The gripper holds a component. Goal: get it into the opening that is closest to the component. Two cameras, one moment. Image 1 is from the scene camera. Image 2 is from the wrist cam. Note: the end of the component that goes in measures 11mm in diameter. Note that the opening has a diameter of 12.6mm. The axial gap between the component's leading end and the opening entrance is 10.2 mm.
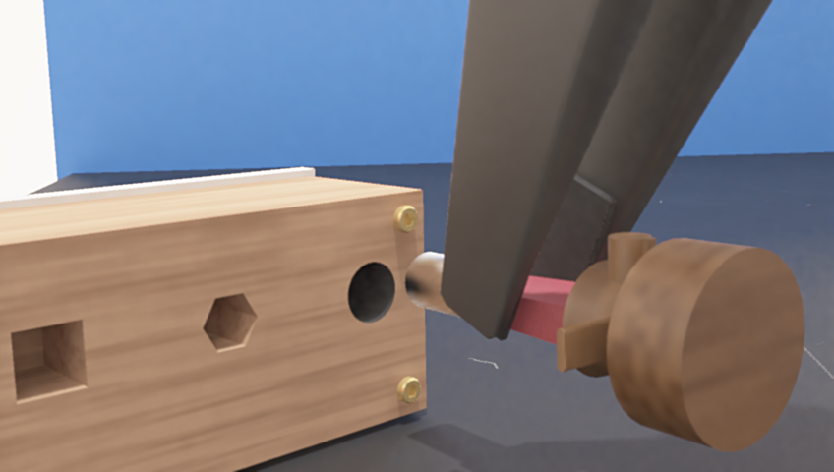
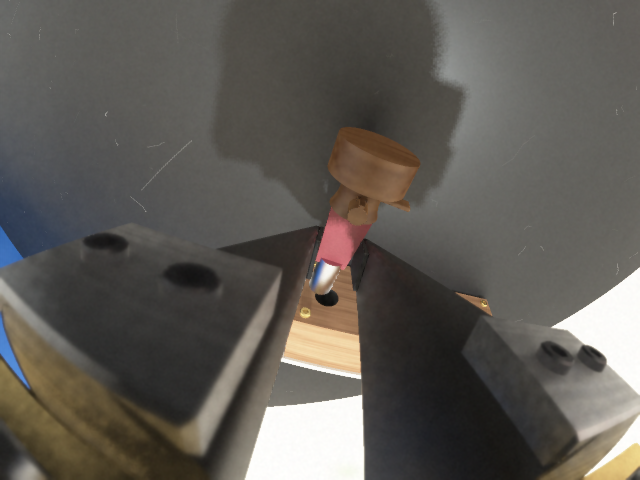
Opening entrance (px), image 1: [372, 292]
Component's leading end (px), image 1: [426, 279]
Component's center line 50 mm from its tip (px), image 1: [620, 322]
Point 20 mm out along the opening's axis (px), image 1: [440, 309]
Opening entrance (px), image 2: [326, 296]
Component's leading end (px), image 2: [319, 286]
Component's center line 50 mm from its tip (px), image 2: [357, 200]
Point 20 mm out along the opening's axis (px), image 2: [336, 270]
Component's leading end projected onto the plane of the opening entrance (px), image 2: [315, 299]
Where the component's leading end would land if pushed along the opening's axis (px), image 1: [392, 272]
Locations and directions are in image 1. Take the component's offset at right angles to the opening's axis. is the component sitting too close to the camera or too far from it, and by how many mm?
too far from the camera, 4.1 mm
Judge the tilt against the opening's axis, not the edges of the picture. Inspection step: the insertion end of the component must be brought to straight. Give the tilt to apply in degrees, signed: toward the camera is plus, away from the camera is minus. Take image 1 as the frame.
5°
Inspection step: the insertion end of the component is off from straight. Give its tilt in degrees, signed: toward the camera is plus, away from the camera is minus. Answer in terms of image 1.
-5°
